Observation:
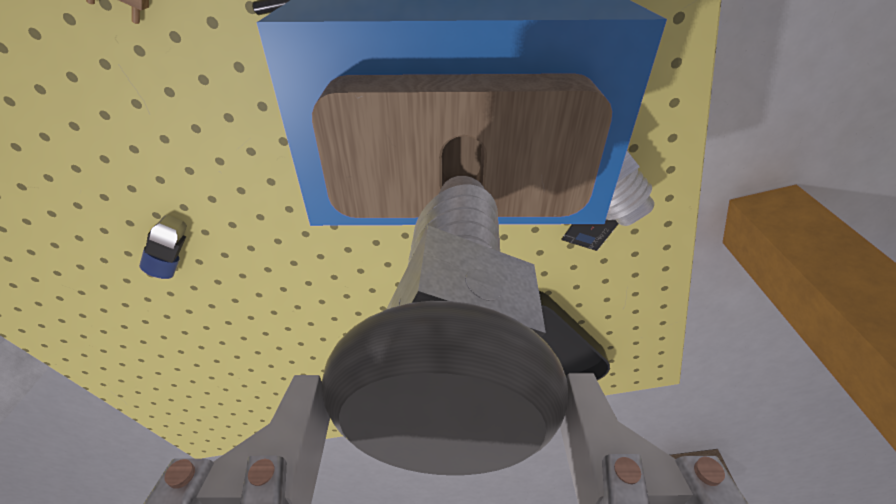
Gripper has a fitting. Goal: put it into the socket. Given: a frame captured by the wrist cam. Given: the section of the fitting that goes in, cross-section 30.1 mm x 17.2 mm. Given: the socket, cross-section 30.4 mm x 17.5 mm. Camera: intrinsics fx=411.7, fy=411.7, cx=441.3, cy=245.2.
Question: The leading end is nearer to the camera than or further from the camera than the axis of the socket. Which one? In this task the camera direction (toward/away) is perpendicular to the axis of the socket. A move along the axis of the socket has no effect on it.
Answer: Further
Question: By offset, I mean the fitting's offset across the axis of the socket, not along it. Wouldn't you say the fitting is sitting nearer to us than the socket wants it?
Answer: No
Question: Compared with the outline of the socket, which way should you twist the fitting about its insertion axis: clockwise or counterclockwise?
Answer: Twist it counterclockwise.
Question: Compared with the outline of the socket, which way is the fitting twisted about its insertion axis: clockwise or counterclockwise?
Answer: It's twisted clockwise.
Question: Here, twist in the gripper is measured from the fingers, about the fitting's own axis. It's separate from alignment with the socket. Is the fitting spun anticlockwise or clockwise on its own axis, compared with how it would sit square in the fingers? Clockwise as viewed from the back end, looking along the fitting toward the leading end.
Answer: Clockwise
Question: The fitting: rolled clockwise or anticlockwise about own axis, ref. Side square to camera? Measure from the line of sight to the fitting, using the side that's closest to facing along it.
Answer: Clockwise
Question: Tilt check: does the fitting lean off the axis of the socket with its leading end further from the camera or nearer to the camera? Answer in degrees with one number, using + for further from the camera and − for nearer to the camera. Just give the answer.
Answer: 0
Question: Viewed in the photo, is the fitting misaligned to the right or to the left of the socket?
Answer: Left
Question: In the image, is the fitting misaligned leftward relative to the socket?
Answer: Yes
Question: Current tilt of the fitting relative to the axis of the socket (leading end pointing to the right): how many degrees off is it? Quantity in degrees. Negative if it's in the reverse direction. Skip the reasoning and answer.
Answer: 4
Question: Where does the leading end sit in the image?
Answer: [455, 207]
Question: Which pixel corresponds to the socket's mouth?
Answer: [462, 171]
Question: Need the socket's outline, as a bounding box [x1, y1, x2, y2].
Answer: [441, 137, 484, 201]
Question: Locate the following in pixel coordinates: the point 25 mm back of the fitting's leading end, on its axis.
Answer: [453, 248]
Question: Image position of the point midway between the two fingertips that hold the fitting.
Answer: [443, 393]
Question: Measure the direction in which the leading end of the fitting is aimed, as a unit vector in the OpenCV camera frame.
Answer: [0.06, -0.64, 0.77]
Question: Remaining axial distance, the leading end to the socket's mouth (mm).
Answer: 19.7 mm
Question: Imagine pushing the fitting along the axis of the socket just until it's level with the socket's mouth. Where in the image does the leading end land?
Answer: [454, 180]
